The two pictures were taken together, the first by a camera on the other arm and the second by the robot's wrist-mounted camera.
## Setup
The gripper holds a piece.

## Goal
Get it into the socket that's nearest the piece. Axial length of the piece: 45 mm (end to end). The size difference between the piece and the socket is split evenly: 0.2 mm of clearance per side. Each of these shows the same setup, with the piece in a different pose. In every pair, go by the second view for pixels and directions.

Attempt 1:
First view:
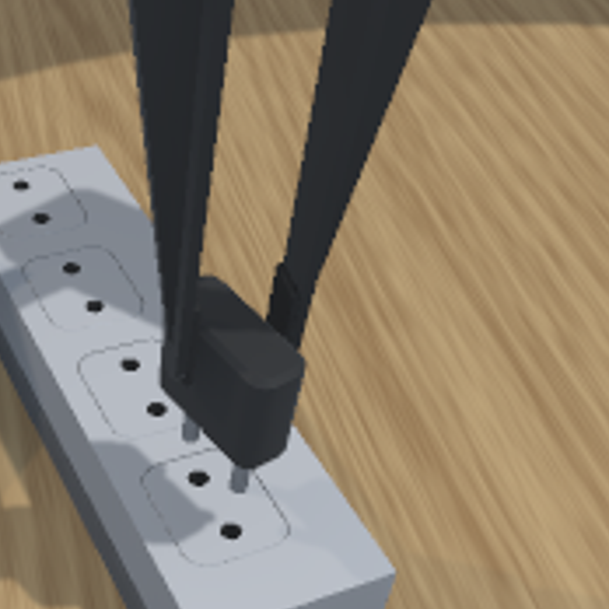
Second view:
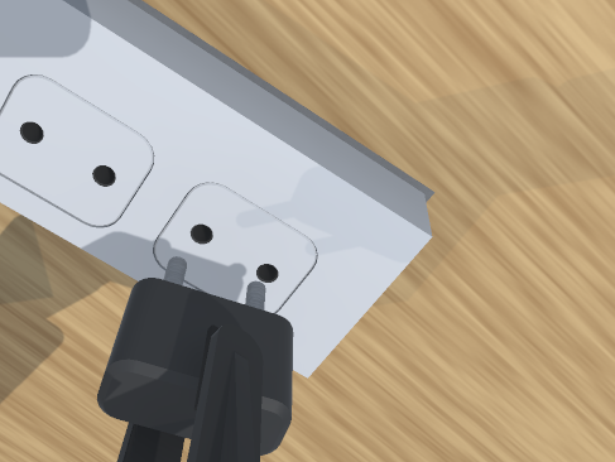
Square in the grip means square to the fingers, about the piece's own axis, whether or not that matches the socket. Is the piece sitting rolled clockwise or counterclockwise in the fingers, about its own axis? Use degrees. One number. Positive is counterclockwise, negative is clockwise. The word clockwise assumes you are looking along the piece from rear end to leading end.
20
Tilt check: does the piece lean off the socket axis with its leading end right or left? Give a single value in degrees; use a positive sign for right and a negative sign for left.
-4
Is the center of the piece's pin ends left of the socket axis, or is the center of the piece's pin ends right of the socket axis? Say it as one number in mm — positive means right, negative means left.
-2.6
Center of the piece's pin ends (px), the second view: (217, 275)
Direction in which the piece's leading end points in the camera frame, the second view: [0.01, -0.48, 0.88]

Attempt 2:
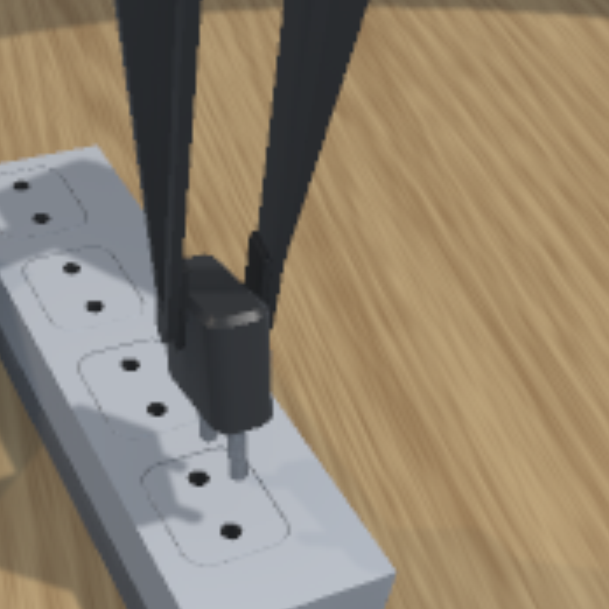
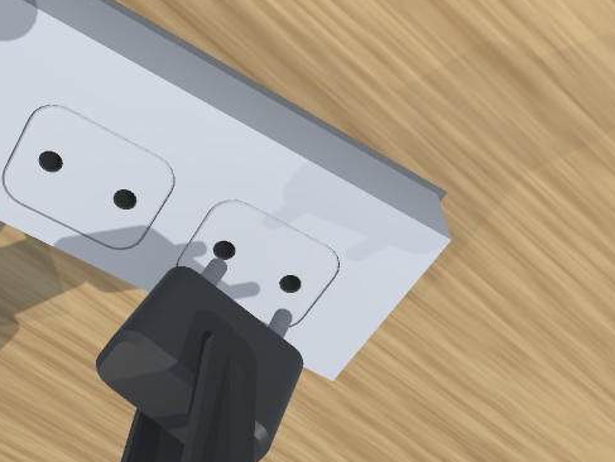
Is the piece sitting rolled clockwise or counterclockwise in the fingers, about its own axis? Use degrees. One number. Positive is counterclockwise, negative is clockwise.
5
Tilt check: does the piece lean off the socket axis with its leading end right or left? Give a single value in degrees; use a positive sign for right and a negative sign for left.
14
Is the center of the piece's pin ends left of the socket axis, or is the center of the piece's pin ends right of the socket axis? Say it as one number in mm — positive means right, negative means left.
-0.9
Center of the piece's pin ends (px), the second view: (251, 290)
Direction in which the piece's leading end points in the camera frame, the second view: [0.24, -0.38, 0.89]

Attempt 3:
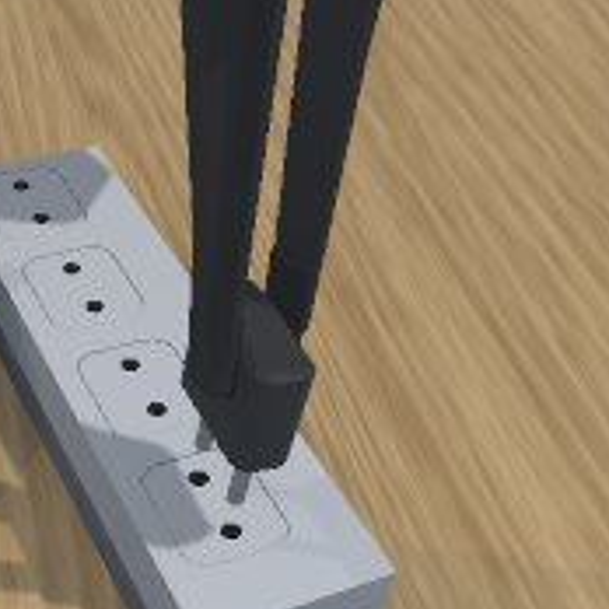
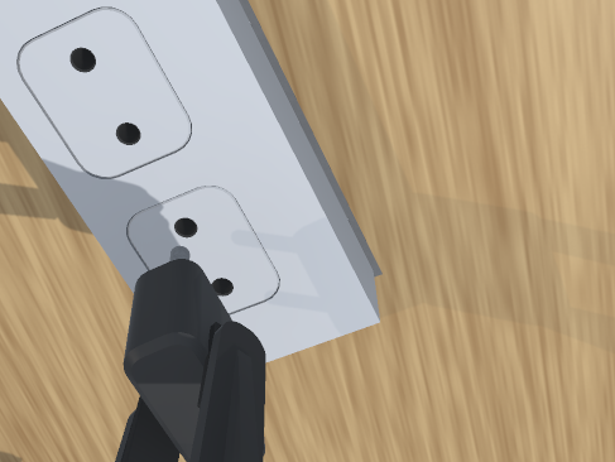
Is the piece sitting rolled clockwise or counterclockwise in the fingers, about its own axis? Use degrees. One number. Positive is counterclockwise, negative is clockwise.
-26
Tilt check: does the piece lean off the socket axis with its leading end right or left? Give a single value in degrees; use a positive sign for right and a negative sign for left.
-6
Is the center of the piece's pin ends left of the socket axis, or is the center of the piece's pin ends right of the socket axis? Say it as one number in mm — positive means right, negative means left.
0.0
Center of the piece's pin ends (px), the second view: (199, 284)
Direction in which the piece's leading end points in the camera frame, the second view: [-0.10, -0.43, 0.90]

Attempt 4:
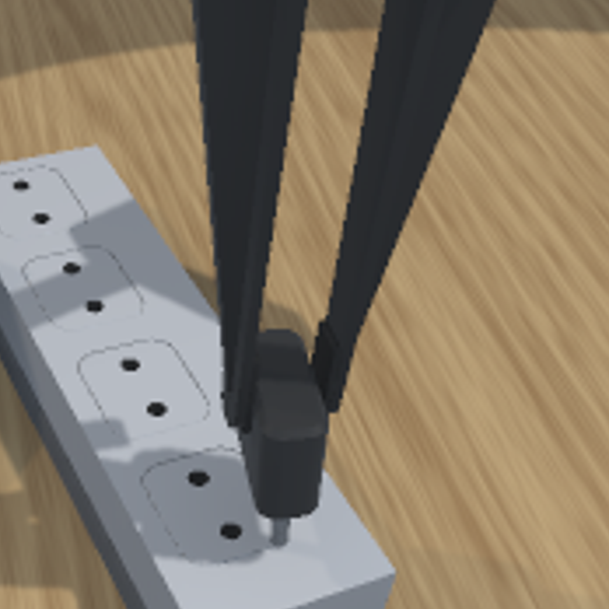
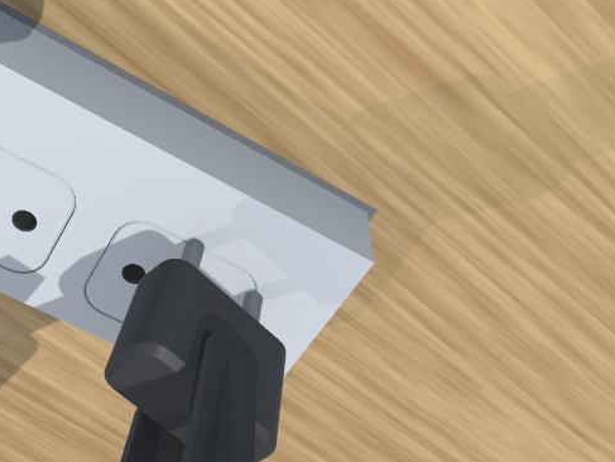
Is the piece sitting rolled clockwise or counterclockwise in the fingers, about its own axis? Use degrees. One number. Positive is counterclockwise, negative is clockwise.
-7
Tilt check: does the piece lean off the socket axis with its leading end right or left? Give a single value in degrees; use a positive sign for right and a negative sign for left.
3
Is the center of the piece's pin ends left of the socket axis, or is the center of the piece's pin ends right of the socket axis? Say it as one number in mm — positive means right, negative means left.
11.4
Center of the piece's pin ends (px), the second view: (225, 271)
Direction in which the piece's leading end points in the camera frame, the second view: [0.06, -0.51, 0.86]

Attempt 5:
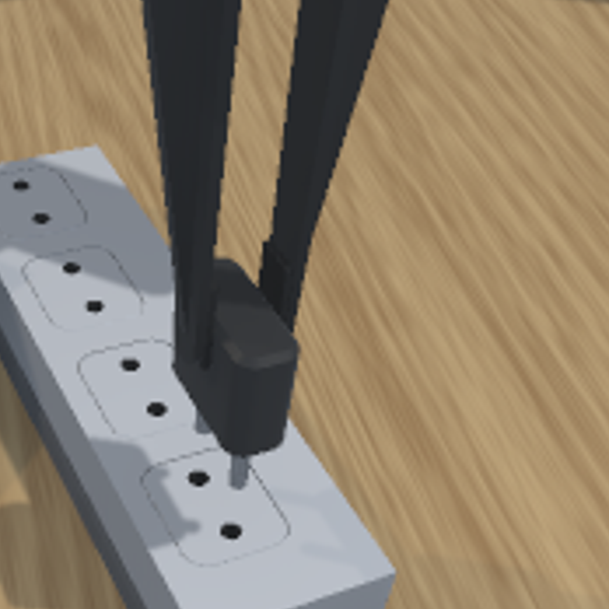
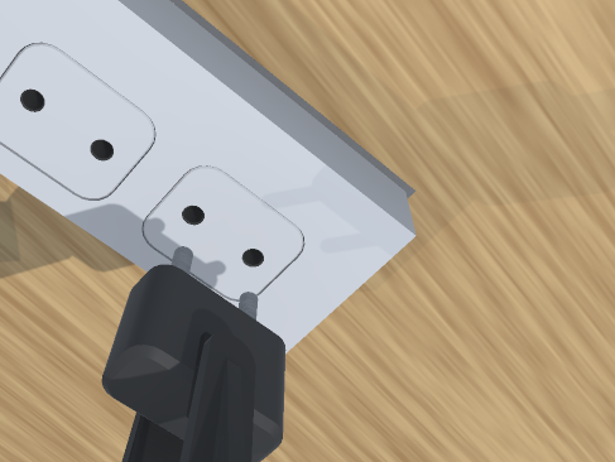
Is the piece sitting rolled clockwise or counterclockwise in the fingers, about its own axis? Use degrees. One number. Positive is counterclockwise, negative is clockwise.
0
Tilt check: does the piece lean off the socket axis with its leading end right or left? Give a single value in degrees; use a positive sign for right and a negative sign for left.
0
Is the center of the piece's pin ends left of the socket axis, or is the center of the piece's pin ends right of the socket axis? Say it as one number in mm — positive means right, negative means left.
0.0
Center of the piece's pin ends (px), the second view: (216, 276)
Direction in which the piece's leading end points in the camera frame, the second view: [0.01, -0.48, 0.88]
